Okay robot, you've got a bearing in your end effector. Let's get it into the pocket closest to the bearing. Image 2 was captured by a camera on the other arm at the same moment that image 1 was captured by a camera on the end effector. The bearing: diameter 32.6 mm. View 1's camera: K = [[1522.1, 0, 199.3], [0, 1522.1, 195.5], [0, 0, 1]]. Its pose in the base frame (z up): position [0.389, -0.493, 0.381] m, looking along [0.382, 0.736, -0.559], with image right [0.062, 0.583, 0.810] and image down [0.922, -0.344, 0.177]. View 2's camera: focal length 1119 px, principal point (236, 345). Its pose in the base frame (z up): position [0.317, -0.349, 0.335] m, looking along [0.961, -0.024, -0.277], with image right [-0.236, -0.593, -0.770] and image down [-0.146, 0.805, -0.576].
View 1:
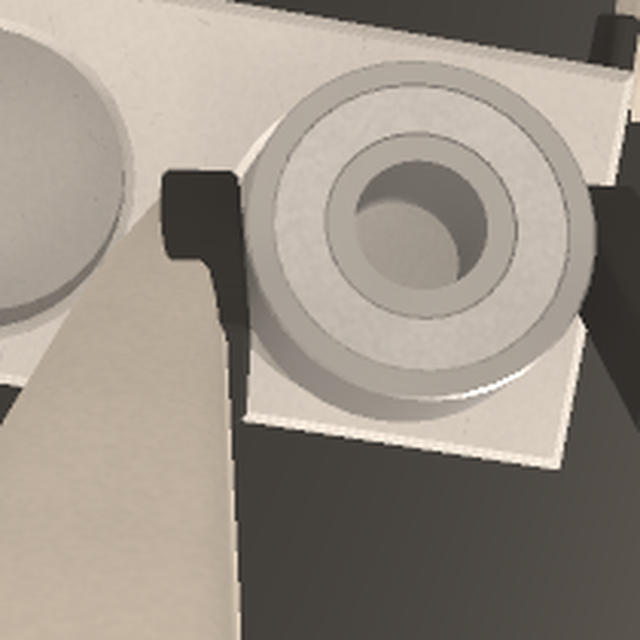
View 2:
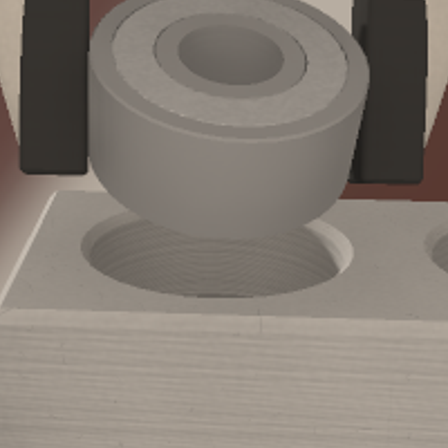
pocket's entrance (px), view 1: (376, 246)
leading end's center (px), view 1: (397, 261)
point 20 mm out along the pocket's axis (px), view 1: (412, 271)
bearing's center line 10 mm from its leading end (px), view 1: (414, 235)
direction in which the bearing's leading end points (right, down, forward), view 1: [-0.03, 0.28, 0.96]
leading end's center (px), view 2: (219, 151)
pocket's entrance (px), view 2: (217, 244)
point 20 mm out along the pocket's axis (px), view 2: (220, 90)
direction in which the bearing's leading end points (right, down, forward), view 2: [-0.10, 0.68, 0.73]
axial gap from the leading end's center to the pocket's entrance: 12 mm
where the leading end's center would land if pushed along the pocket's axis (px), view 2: (217, 244)
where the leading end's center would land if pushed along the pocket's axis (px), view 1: (376, 246)
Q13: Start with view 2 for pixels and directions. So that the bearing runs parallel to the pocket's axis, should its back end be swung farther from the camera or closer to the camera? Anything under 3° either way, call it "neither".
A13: farther
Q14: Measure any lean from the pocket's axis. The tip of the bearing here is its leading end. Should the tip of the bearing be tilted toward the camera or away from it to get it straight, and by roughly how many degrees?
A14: Toward the camera, 21°
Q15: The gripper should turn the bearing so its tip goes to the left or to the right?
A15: So the tip goes to the right.
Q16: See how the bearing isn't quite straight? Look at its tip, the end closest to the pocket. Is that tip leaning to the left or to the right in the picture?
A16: Left
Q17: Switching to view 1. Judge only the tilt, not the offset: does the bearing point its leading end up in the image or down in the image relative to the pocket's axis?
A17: down
